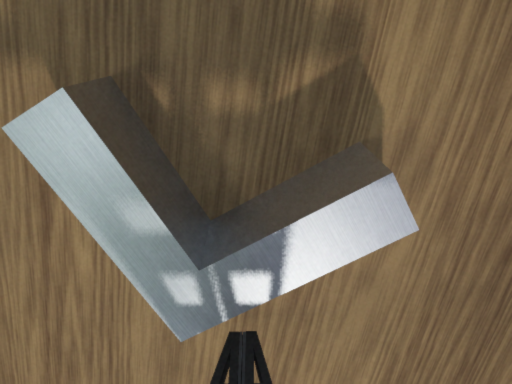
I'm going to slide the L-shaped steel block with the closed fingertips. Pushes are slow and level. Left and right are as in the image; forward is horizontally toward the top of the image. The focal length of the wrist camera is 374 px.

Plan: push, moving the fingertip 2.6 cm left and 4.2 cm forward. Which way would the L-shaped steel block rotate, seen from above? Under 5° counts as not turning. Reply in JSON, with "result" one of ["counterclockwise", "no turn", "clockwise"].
{"result": "clockwise"}

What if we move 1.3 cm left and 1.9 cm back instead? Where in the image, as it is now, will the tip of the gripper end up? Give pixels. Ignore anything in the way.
(212, 372)

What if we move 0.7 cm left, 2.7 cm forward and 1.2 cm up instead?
(220, 300)

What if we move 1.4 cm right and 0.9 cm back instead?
(277, 354)

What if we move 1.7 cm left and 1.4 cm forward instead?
(199, 308)

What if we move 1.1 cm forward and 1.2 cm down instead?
(243, 294)

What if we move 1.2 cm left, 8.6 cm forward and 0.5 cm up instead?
(199, 122)
